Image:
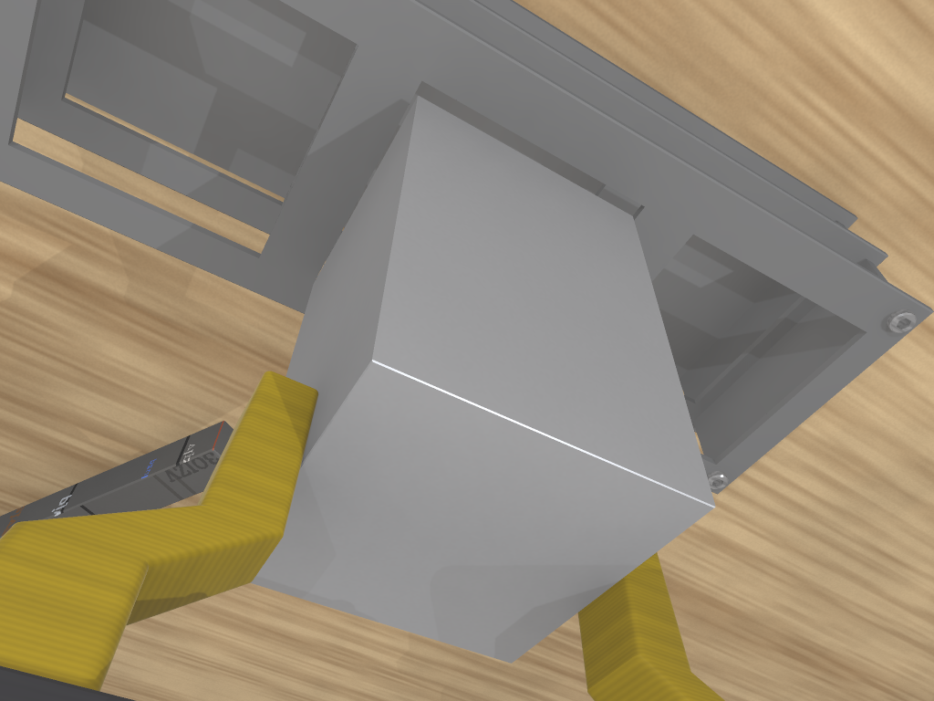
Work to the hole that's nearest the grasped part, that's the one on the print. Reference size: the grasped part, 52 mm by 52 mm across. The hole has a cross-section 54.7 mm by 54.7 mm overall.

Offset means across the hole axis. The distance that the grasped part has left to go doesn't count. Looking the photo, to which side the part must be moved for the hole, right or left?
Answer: Right
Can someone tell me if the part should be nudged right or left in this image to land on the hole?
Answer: It should be nudged right.
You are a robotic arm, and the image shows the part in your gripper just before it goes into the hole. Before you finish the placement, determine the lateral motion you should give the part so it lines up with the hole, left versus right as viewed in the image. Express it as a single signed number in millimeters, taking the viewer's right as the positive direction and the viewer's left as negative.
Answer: +1.4 mm
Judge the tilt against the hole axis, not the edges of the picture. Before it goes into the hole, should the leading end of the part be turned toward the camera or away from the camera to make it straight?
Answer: away
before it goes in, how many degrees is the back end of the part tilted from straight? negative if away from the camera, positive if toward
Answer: -2°
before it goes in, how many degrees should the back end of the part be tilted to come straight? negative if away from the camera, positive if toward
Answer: +2°
